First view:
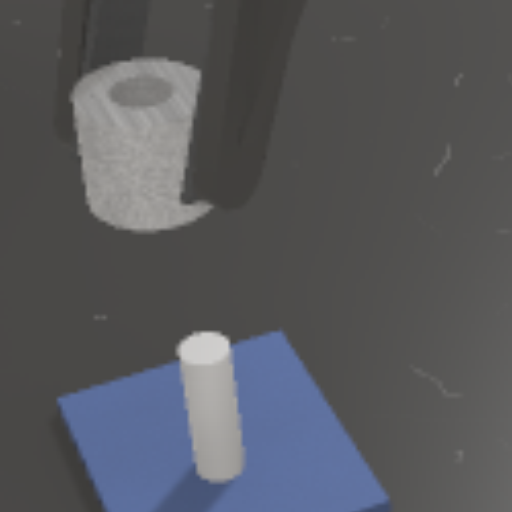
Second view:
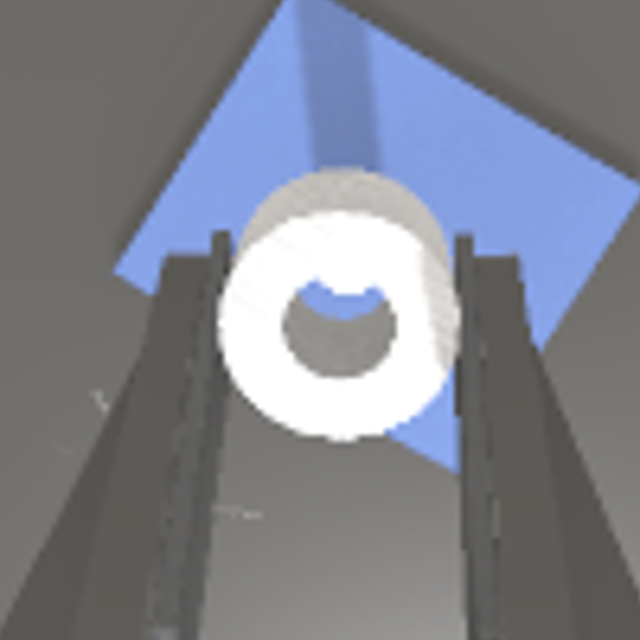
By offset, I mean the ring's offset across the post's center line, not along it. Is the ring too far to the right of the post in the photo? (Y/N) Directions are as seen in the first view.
N
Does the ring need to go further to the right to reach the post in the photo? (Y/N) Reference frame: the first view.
Y
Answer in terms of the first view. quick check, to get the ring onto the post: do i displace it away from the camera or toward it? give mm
away from the camera, 3.6 mm
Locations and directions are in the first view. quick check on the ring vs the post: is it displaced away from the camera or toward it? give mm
toward the camera, 3.6 mm
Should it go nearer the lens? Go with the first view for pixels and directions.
No
